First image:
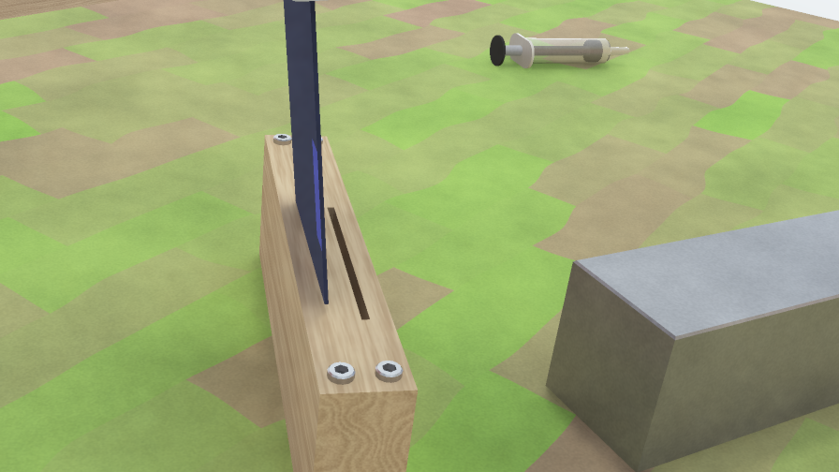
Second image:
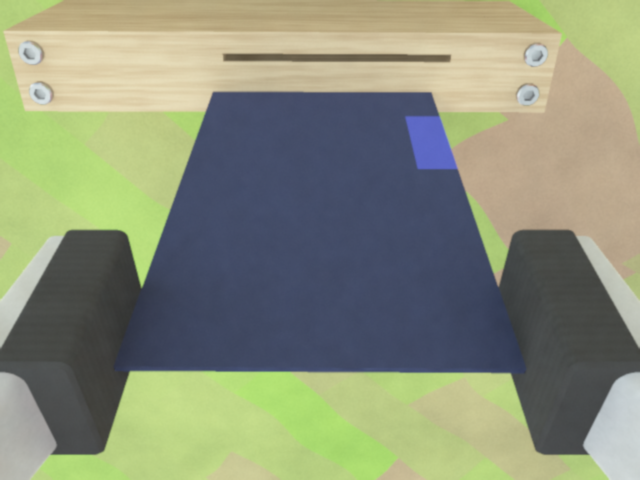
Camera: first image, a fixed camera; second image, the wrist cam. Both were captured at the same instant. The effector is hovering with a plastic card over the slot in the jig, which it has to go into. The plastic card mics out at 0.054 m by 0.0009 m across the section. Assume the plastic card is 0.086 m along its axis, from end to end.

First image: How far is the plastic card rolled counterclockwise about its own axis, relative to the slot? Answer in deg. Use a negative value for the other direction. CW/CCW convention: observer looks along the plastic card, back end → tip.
1
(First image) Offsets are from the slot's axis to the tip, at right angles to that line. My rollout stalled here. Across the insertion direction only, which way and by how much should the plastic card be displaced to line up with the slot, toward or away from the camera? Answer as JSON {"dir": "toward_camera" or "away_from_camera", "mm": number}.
{"dir": "toward_camera", "mm": 2.0}
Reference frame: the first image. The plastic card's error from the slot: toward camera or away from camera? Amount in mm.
Away from camera, 2.0 mm.
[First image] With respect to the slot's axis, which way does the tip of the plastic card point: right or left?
Right
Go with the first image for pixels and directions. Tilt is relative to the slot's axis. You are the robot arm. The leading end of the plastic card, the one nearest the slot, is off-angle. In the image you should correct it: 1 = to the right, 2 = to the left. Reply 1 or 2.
2
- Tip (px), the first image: [310, 248]
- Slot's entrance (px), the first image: [346, 257]
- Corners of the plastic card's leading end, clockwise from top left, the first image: [296, 204], [299, 203], [327, 301], [323, 301]
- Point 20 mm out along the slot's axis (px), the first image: [353, 183]
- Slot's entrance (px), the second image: [337, 57]
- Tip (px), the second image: [322, 93]
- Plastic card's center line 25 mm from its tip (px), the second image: [321, 142]
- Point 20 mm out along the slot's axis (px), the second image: [341, 83]
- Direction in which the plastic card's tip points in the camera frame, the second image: [0.01, -0.62, 0.78]
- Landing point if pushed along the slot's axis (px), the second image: [322, 92]
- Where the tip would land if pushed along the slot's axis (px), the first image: [310, 250]
